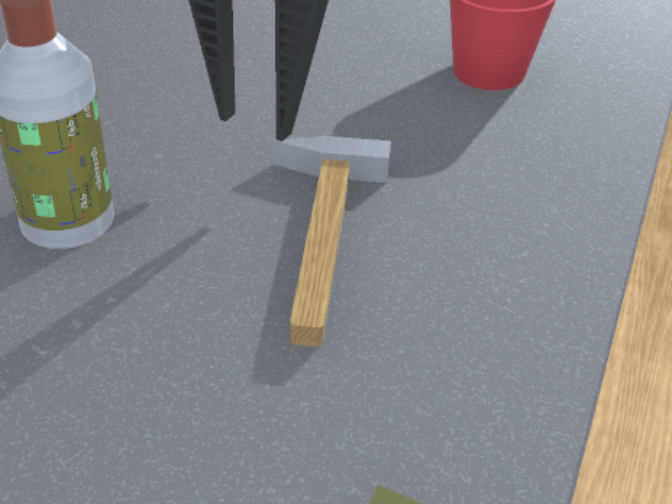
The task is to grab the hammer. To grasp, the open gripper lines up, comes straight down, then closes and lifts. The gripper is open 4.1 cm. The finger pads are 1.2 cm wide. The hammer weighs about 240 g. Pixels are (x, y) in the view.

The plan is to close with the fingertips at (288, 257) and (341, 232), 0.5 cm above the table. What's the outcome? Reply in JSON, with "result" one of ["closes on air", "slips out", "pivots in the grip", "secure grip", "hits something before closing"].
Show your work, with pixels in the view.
Way in: a finger hits the hammer at (339, 213).
Answer: {"result": "hits something before closing"}
